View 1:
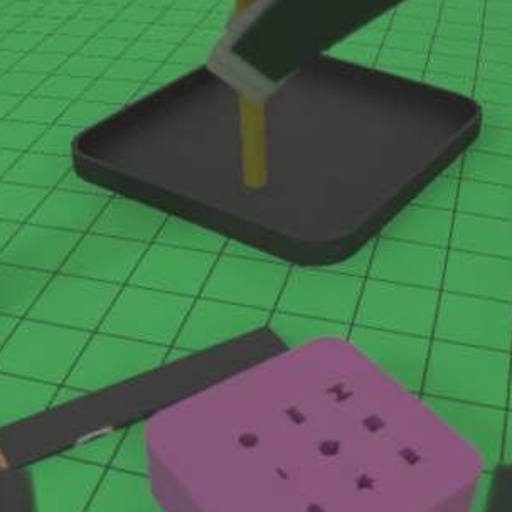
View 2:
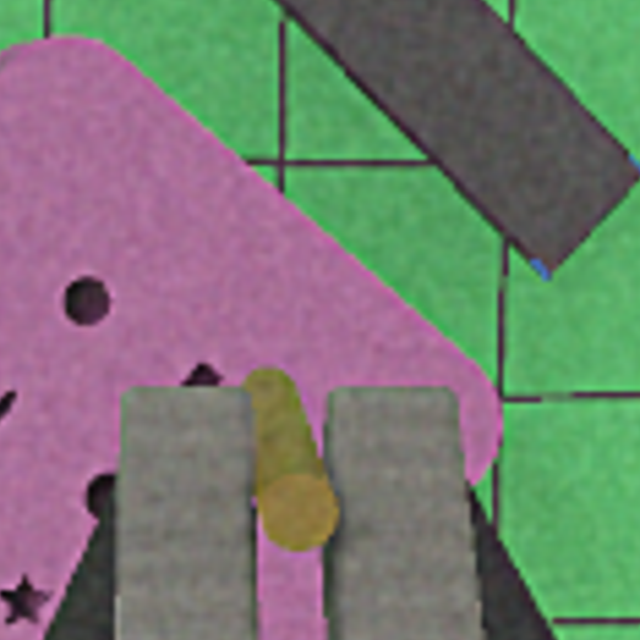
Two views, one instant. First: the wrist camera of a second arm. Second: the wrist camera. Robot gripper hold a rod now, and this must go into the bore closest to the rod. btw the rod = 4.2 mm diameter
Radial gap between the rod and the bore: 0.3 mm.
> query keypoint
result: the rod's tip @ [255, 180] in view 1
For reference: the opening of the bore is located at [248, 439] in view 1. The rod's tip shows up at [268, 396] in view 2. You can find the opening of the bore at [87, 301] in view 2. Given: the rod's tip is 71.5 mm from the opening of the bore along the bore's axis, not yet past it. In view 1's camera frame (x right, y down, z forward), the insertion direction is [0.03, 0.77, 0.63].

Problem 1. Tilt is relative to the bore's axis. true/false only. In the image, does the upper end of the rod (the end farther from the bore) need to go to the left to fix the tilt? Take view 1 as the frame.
false
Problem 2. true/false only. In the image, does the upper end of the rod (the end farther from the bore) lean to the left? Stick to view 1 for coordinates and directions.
true
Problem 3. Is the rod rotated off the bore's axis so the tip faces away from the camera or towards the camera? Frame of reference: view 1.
away
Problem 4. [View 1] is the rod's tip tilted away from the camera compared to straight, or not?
yes
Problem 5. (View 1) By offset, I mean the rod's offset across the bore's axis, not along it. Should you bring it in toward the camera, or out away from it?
In toward the camera
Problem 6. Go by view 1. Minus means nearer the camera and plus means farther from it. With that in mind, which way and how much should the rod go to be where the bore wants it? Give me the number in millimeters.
-1.3 mm
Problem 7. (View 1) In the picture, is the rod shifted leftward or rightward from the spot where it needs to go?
It's shifted rightward.
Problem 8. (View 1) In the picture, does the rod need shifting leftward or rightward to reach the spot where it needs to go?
It needs shifting leftward.
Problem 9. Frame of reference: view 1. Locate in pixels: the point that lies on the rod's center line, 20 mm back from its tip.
[251, 98]
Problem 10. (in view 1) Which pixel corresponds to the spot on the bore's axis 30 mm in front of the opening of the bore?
[248, 346]
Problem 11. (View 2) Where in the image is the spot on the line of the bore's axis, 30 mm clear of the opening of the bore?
[141, 329]
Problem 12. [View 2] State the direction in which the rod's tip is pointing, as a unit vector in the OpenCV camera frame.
[0.00, -0.14, 0.99]
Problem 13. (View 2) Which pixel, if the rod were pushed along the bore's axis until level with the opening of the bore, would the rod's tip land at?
[102, 310]
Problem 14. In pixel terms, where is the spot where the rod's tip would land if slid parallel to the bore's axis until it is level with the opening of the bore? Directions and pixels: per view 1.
[254, 435]
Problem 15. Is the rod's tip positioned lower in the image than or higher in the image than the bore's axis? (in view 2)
lower
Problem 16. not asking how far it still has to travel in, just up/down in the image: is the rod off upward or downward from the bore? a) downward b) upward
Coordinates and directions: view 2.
a
